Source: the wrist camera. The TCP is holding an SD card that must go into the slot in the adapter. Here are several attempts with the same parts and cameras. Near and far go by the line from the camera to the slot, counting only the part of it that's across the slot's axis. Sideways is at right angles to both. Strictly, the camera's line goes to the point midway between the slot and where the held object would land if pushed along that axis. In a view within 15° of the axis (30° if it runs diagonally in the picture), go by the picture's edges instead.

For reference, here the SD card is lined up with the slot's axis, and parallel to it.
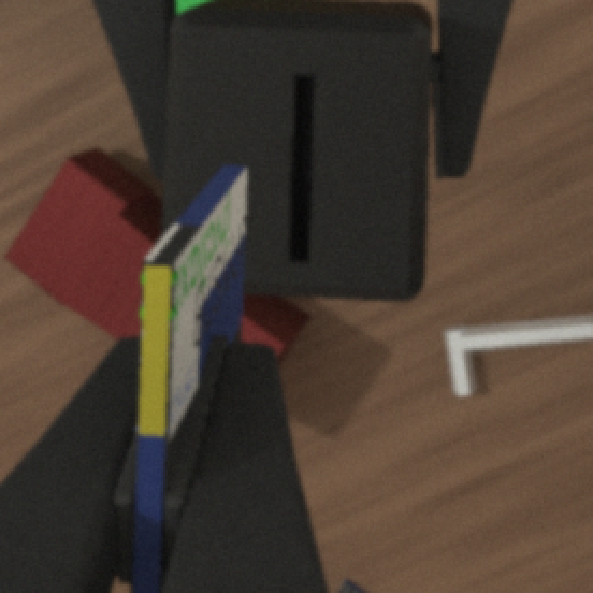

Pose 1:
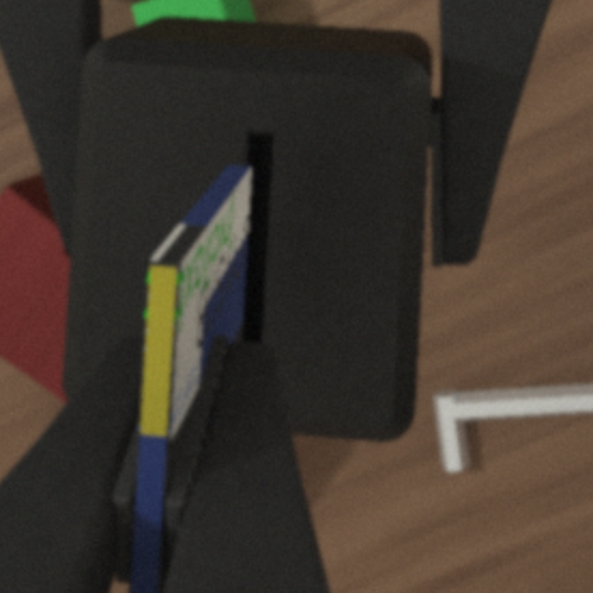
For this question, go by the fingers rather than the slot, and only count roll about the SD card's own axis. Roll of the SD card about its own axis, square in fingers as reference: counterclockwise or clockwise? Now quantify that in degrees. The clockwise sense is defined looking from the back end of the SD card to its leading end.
Clockwise, 1 degree
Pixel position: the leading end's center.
(232, 302)
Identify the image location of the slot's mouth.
(253, 259)
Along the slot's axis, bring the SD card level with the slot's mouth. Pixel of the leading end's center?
(253, 261)

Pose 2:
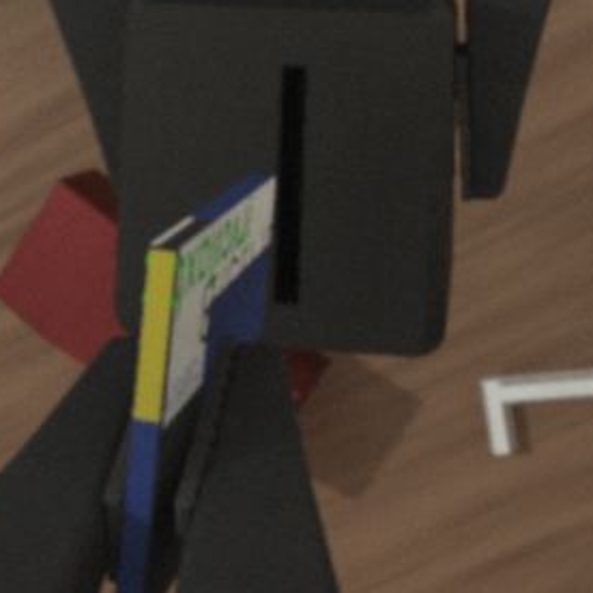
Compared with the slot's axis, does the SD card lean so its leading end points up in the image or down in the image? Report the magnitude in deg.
Down, 2 degrees
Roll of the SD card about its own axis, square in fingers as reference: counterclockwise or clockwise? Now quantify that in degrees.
Clockwise, 3 degrees
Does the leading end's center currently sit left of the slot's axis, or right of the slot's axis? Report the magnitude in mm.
Left, 0.2 mm
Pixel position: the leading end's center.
(252, 312)
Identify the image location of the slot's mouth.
(290, 185)
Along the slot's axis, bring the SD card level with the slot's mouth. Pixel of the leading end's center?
(288, 253)

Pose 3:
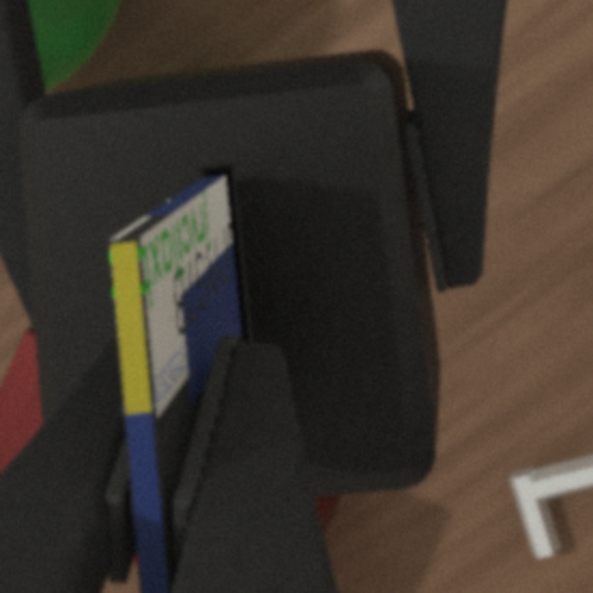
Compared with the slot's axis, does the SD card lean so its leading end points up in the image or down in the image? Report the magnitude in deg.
0 degrees
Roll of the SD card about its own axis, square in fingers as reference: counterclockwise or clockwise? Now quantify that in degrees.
Counterclockwise, 9 degrees
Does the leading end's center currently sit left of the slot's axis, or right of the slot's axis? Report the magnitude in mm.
0.0 mm
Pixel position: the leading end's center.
(228, 314)
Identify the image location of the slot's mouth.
(231, 308)
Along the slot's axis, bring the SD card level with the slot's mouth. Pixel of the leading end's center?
(231, 310)

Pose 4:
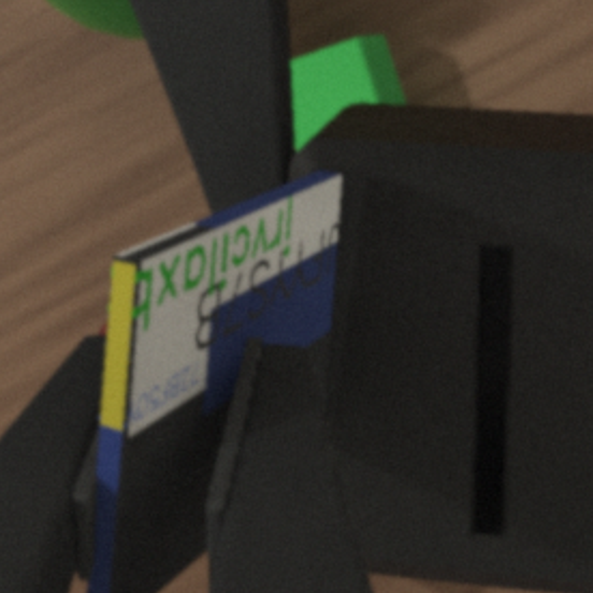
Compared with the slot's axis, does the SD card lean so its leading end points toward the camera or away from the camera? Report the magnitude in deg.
Toward, 6 degrees
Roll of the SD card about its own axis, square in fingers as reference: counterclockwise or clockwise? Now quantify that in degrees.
Clockwise, 3 degrees
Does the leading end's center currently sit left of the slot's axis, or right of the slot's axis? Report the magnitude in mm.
Left, 16.1 mm
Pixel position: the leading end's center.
(321, 309)
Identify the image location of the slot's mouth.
(491, 391)
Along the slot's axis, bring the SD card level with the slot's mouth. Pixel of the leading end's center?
(325, 301)

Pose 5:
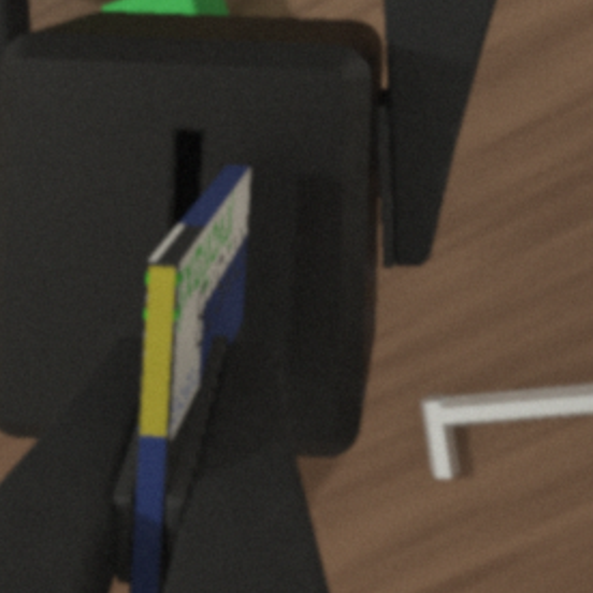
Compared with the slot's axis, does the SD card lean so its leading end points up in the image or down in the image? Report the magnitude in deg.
0 degrees
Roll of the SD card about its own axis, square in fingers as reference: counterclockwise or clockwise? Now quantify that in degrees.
Clockwise, 1 degree
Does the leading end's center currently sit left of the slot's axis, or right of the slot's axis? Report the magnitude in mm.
Right, 5.2 mm
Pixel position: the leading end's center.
(231, 302)
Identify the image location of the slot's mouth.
(183, 266)
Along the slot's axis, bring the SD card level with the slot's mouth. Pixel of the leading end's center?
(239, 287)

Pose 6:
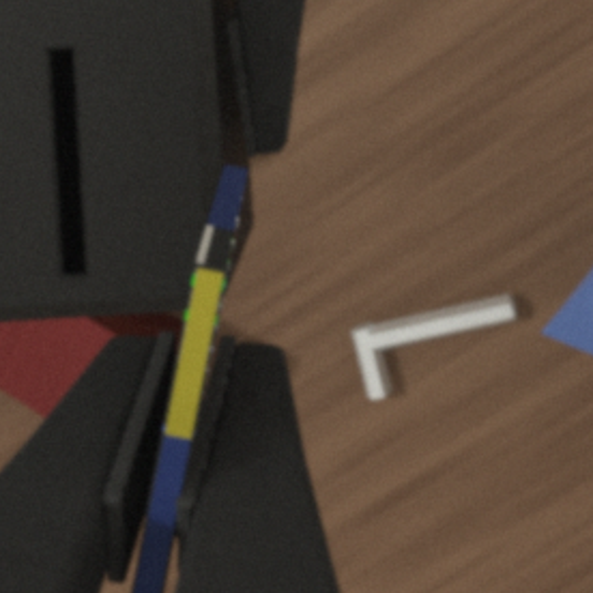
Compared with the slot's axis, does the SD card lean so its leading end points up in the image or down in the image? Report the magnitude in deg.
0 degrees
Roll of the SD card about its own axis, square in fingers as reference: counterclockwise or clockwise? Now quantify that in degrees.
Clockwise, 9 degrees
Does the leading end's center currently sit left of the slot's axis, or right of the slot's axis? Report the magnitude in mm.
Right, 19.3 mm
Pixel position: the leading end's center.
(210, 301)
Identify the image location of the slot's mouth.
(66, 162)
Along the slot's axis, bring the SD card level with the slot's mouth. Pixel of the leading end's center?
(242, 228)

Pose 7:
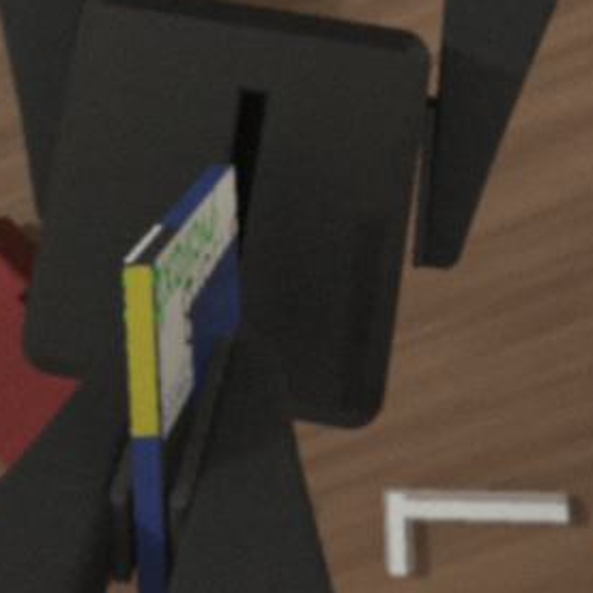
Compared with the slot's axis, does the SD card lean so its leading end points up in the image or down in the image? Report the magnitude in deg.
Up, 6 degrees
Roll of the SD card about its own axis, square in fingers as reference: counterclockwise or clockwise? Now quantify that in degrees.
Counterclockwise, 5 degrees
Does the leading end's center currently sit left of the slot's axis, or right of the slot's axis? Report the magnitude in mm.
Right, 0.9 mm
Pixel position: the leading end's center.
(228, 301)
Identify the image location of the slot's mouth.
(233, 221)
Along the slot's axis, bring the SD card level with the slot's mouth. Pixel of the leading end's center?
(241, 284)
